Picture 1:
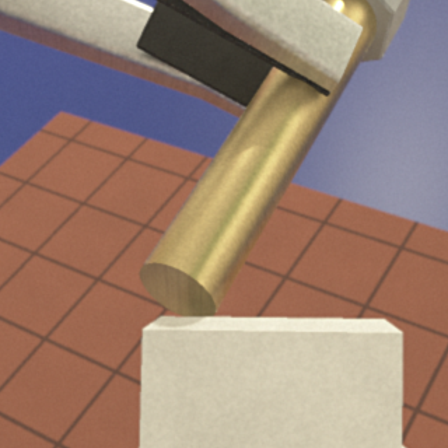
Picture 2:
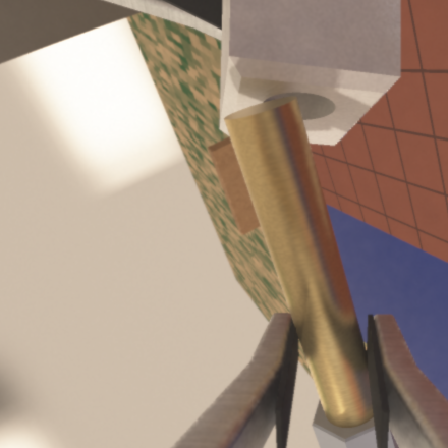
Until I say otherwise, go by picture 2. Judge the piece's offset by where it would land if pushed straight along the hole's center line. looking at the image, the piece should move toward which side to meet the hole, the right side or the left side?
the right side

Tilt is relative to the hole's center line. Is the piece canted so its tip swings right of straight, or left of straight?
Left

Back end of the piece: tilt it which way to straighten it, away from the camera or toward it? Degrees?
Toward the camera, 28.3°

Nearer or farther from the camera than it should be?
nearer

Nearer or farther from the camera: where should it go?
farther

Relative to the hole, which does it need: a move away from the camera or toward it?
away
